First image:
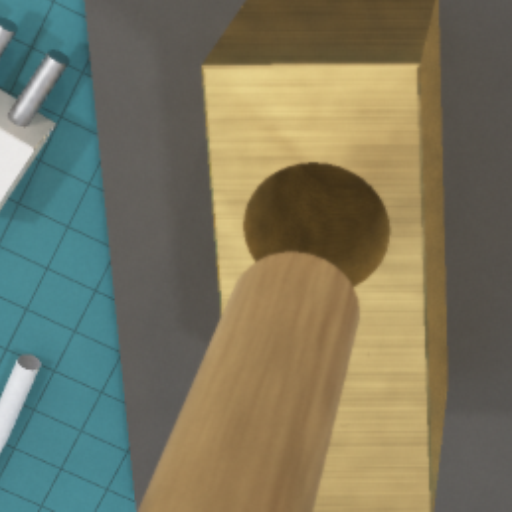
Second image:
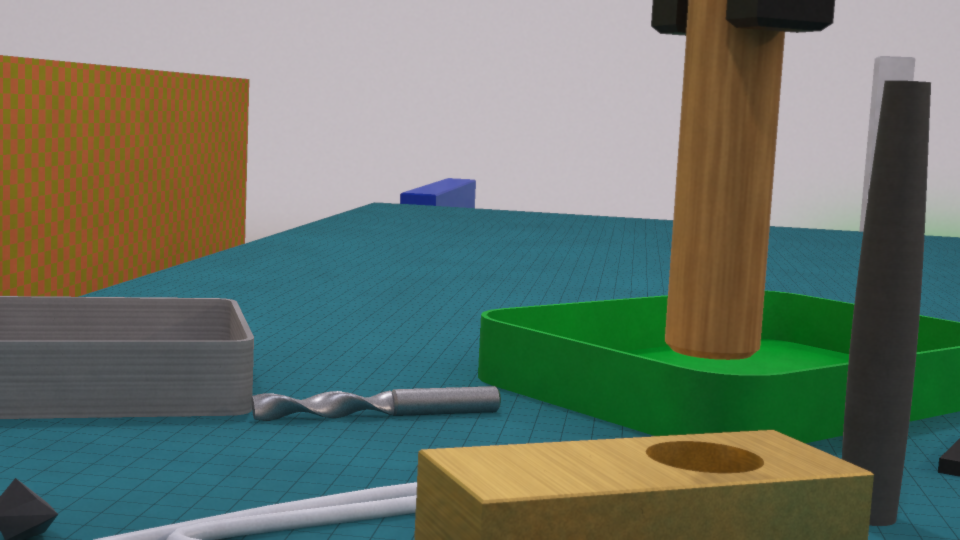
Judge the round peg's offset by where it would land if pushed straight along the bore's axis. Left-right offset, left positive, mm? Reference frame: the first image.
-1 mm
